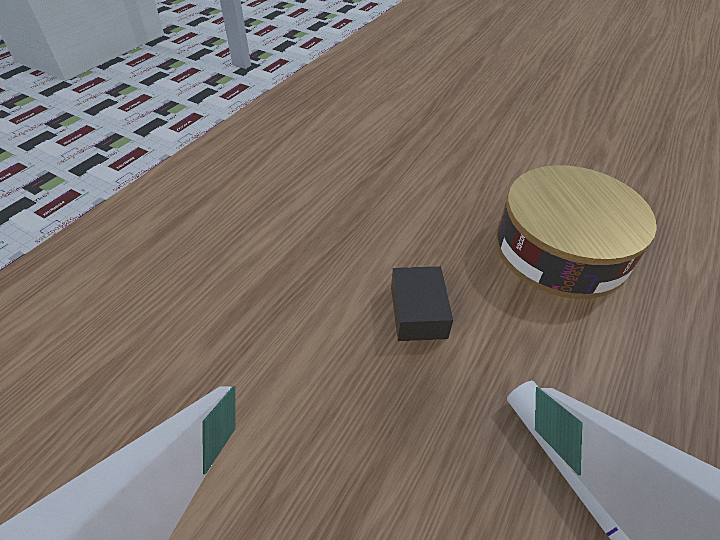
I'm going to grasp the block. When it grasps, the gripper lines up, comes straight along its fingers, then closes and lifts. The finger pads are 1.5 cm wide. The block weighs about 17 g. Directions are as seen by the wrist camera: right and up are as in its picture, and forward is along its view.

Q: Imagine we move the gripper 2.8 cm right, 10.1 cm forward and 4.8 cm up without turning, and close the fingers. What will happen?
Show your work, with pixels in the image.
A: Open fingertips: [335, 267] and [518, 268]
Their height above the table: 2.8 cm
Way in: clear.
Between the pads: nothing. They close 0.7 cm short of it.
Answer: The fingers miss it, and close on air.
